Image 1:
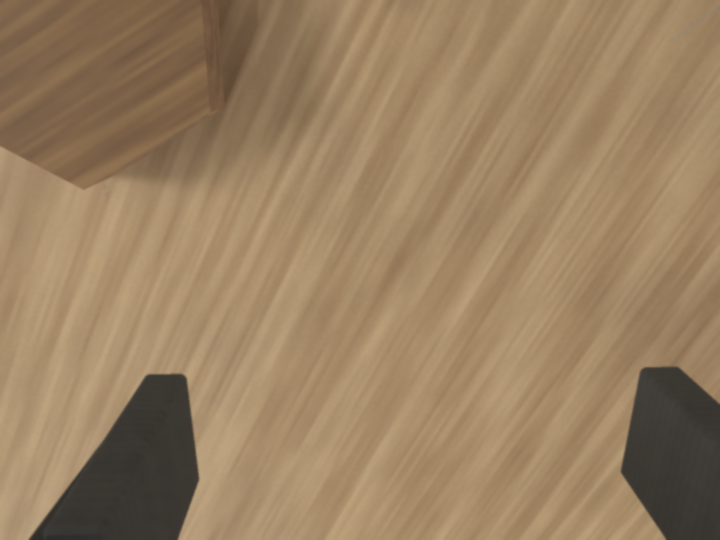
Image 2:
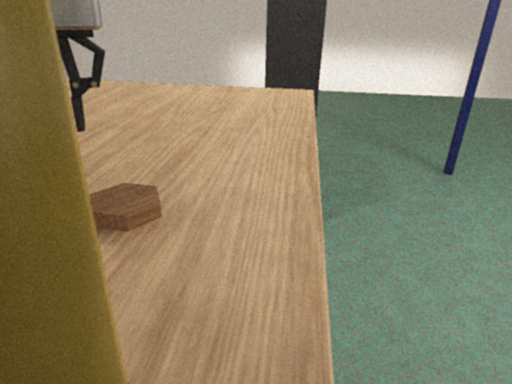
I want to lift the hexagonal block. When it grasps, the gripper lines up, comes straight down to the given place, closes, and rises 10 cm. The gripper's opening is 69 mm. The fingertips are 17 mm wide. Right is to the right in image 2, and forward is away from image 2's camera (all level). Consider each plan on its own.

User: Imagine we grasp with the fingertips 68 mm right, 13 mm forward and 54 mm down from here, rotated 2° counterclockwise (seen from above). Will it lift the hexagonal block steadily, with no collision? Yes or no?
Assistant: No

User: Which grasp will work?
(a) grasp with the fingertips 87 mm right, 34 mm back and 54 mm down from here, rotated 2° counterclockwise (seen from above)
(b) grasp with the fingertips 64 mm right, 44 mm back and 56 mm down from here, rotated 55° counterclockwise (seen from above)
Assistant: (a)

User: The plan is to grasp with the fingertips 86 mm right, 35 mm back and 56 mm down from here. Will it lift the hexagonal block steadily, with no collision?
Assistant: Yes.

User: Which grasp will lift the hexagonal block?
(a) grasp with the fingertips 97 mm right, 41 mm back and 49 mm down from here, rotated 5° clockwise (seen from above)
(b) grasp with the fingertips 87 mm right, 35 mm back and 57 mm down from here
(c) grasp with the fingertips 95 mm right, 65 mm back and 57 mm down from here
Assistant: (b)

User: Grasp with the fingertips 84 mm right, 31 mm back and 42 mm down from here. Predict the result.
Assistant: The fingers miss it, and close on air.

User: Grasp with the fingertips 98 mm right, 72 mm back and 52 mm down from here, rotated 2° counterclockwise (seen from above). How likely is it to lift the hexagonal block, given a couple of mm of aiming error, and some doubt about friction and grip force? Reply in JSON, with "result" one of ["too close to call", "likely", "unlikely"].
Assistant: {"result": "unlikely"}
